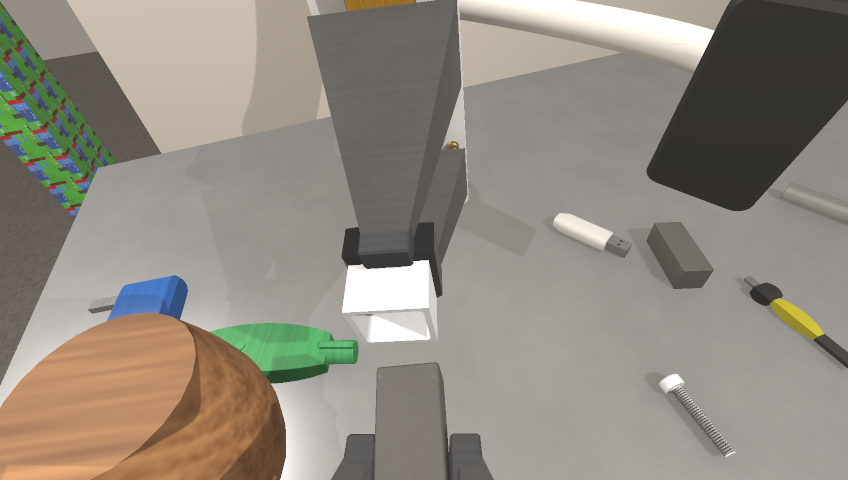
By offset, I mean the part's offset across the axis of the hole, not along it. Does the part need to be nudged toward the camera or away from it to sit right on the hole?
Toward it

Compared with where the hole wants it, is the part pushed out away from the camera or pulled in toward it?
Pushed out

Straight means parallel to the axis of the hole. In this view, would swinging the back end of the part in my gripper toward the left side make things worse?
No

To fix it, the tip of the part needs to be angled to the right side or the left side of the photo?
It needs to be angled to the right side.

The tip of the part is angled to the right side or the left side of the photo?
It is angled to the left side.

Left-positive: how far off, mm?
-5.1 mm

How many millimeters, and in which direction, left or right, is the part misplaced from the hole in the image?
5.1 mm, right

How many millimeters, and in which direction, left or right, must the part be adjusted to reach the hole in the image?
5.1 mm, left
